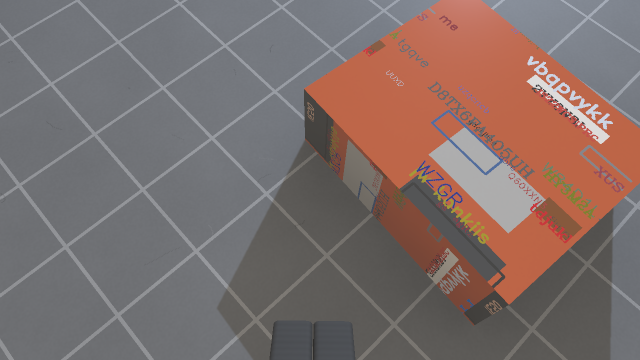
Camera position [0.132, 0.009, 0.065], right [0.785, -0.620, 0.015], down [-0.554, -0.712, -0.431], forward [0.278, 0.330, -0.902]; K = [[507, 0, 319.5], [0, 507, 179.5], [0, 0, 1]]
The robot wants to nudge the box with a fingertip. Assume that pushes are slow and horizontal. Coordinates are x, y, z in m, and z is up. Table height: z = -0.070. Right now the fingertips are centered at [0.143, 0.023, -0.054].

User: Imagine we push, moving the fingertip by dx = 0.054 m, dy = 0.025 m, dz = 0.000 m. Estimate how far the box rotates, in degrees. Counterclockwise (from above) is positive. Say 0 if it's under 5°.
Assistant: -16
